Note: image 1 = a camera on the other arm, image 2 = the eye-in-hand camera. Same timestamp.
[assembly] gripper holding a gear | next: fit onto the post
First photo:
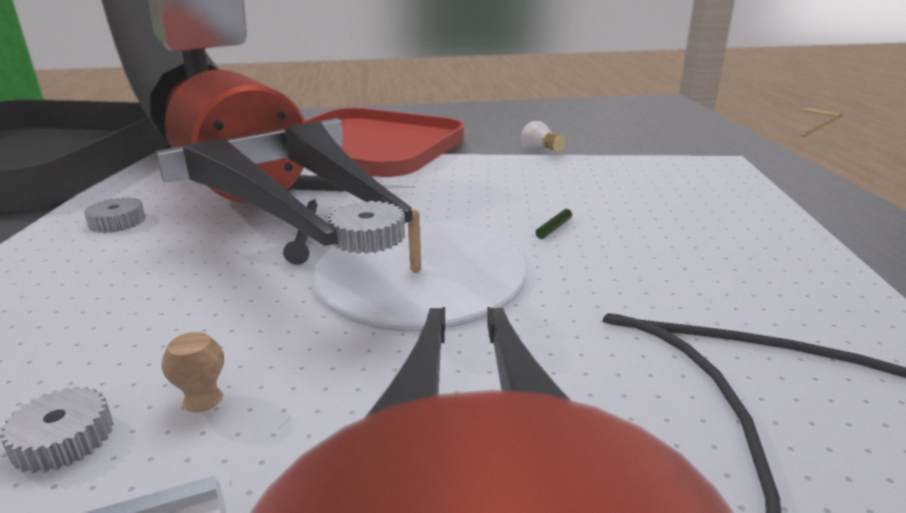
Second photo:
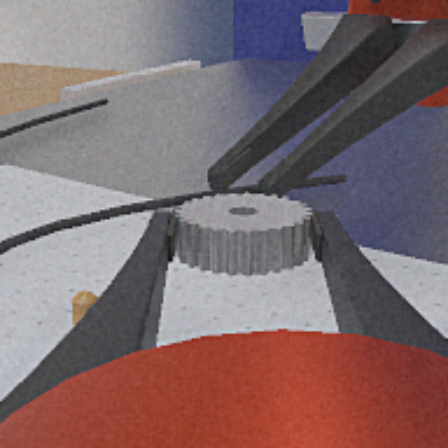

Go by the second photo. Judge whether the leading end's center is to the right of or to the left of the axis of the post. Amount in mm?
right, 33.7 mm
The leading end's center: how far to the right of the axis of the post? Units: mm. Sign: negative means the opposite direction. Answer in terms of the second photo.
33.7
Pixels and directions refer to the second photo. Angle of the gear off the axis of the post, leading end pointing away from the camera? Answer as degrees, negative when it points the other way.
0
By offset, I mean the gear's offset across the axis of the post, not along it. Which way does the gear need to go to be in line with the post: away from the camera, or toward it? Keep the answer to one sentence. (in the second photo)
It needs to go toward the camera.
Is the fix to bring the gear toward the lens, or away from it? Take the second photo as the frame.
Toward the lens, 15.5 mm.
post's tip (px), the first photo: (413, 210)
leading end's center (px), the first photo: (367, 237)
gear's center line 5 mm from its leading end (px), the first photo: (367, 225)
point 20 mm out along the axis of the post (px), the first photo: (411, 168)
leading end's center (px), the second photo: (243, 252)
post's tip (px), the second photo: (84, 293)
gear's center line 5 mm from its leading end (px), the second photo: (243, 231)
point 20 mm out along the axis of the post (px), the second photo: (80, 199)
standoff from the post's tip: 2.9 mm
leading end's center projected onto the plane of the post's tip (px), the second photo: (243, 264)
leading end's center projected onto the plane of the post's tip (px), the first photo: (368, 243)
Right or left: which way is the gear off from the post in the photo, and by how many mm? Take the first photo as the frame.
Left, 19.8 mm
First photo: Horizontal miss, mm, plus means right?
-19.8 mm
